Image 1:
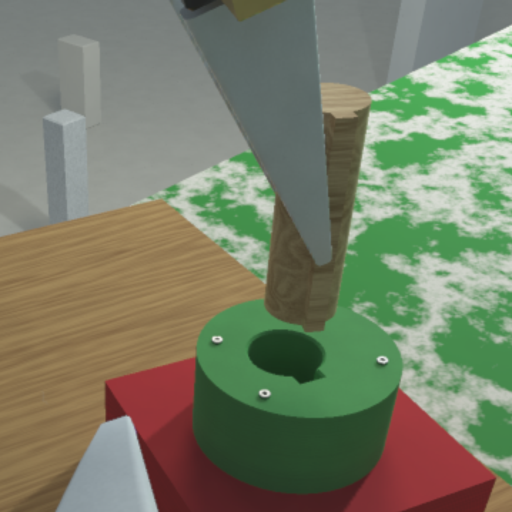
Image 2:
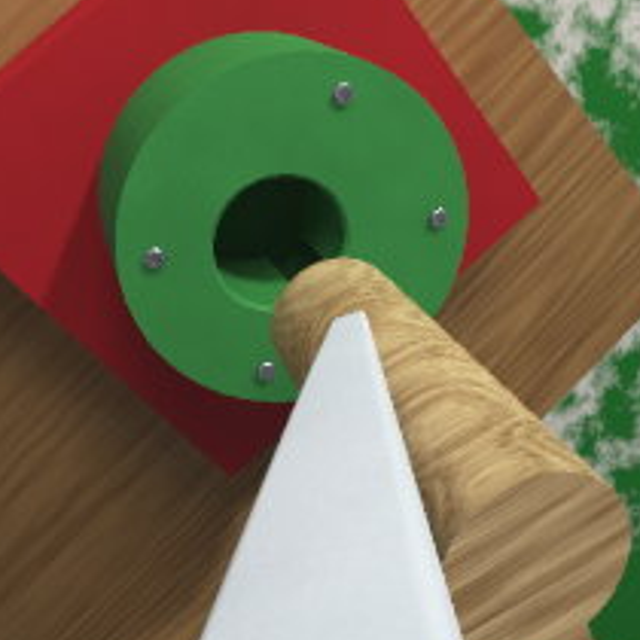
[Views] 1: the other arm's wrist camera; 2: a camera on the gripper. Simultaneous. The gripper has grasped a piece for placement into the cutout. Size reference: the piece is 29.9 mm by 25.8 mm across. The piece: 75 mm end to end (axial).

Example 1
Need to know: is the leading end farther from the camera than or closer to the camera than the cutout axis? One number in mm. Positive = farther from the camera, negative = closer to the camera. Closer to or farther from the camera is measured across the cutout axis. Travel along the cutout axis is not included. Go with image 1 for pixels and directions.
-7

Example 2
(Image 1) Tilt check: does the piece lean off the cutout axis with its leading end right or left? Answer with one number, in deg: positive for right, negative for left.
0

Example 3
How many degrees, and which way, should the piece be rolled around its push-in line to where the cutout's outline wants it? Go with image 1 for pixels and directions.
15° counterclockwise.

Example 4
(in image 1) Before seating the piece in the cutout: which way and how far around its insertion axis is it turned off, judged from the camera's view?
clockwise 15°
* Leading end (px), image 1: (300, 305)
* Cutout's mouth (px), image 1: (285, 352)
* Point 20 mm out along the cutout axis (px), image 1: (291, 308)
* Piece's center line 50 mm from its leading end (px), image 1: (317, 174)
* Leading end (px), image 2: (335, 321)
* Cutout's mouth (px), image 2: (281, 244)
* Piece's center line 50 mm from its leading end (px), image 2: (446, 457)
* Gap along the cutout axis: 27 mm
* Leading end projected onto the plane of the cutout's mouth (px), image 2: (296, 274)
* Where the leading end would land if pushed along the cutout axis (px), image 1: (291, 364)
